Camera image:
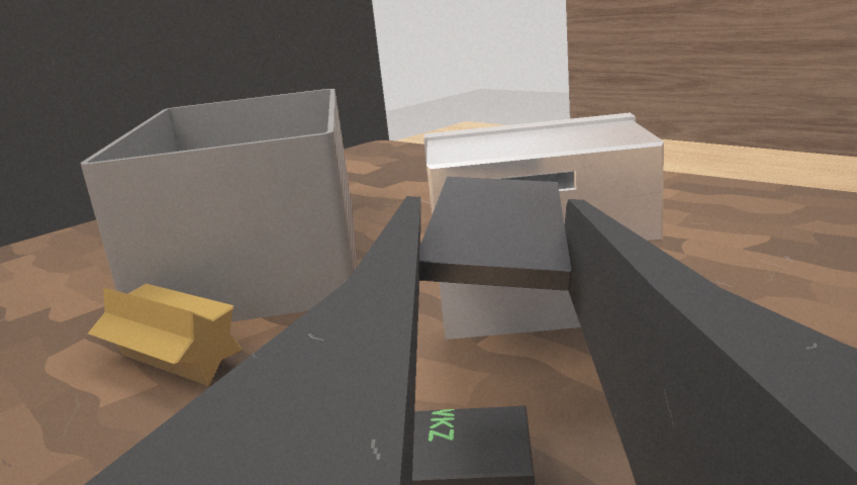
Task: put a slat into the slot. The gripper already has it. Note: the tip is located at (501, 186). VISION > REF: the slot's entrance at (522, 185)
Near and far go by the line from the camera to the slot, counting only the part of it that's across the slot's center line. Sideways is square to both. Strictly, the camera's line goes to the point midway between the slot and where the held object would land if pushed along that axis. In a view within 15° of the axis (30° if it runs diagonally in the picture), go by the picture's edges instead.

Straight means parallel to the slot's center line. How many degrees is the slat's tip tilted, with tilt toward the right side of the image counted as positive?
7°
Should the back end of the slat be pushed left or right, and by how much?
Right, 7°
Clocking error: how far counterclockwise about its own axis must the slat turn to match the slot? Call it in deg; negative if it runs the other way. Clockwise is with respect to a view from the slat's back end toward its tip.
7
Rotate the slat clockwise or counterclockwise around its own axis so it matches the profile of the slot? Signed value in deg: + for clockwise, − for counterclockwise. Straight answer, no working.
-7
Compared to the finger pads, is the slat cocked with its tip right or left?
Right
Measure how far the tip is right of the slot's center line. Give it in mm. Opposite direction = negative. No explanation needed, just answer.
-6
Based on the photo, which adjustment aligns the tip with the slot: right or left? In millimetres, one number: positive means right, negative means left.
6
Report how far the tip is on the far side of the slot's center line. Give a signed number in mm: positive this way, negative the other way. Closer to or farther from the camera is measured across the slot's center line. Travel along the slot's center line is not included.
-6
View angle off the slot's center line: 17°
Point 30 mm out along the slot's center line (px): (536, 215)
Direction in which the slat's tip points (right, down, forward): [0.13, -0.36, 0.92]
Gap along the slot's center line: 14 mm
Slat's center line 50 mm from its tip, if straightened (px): (523, 248)
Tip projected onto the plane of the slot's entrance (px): (497, 174)
